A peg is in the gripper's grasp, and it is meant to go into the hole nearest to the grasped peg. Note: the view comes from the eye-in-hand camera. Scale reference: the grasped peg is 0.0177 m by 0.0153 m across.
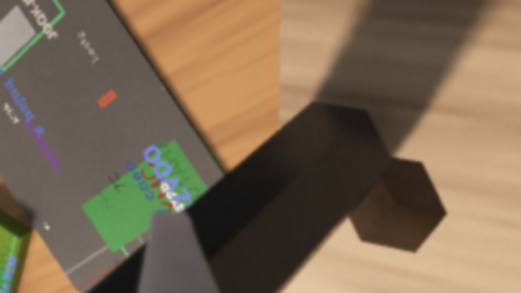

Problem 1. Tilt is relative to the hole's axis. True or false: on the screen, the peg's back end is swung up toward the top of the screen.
False
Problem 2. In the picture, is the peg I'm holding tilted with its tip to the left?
No
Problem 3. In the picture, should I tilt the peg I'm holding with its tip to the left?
Yes
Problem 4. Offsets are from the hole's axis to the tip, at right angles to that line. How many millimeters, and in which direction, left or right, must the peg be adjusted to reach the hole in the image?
8.0 mm, right
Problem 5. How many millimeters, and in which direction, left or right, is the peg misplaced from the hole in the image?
8.0 mm, left
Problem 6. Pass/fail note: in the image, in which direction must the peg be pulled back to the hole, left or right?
Right
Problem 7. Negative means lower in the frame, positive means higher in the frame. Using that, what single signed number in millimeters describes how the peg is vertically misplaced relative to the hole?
+8.5 mm
